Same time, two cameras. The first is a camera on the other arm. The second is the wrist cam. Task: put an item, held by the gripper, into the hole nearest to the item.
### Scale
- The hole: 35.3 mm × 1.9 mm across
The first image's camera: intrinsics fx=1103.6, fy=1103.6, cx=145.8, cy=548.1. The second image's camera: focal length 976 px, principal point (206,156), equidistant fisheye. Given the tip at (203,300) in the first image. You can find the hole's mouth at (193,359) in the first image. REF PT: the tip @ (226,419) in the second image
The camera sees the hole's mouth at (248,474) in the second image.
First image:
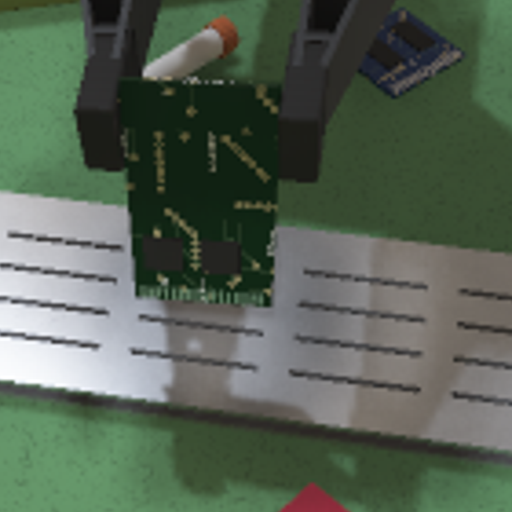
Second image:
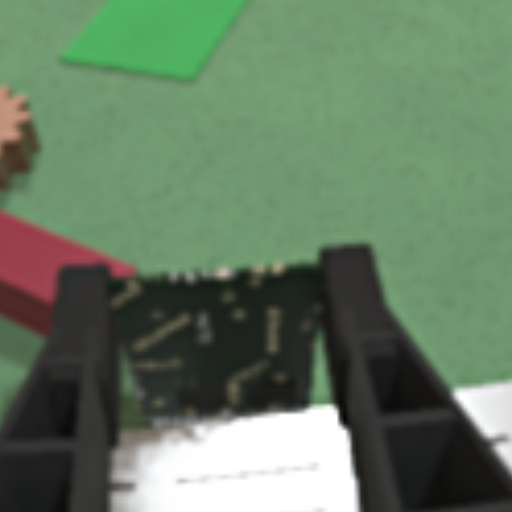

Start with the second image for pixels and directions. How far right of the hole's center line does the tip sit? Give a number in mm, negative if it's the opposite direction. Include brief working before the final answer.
Tip at (226,419), hole at (248,474)
Gap along the axis ≈ 24.3 mm
Pushed straight in, it lands at (238,475)
Its miss has a component of 9.4 px left
Scale that way ≈ 4.34 px/mm
Offset = 9.4 / 4.34 = 2.2 mm
Answer: -2.2
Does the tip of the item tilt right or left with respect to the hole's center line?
Left
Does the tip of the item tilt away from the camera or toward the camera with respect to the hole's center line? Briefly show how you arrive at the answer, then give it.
Tip at (226,419)
50 mm back along its center line: (217,299)
If it were straight, that would be at (193,261)
The difference has a component of 39.1 px toward the camera
At about 4.35 px/mm, that's 39.1 / 4.35 = 9.0 mm
Its top leans asin(9.0 / 50) = 10° that way, so its tip points away from the camera
Answer: Away
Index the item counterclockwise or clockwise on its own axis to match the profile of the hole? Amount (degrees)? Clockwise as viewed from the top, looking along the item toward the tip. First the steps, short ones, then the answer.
Across its tip, its midline runs from (144,424) to (309,412)
Matched to the hole, that would run from (144,424) to (309,412)
So it's rolled about 0°
Answer: 0 degrees
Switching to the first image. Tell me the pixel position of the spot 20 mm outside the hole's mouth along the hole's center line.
(194,310)
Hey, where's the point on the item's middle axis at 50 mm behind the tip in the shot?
(199,118)
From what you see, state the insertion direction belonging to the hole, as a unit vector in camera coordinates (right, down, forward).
[0.02, 0.47, 0.88]
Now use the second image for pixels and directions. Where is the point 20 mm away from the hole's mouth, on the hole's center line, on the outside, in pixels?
(239,428)
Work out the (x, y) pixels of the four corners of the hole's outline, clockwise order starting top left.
(172,478), (323,461), (324,468), (172,485)
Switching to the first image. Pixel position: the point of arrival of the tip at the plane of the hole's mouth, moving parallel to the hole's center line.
(201,360)
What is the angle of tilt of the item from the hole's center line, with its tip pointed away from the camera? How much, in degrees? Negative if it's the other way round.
-10
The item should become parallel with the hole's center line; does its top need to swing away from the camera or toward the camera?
Toward
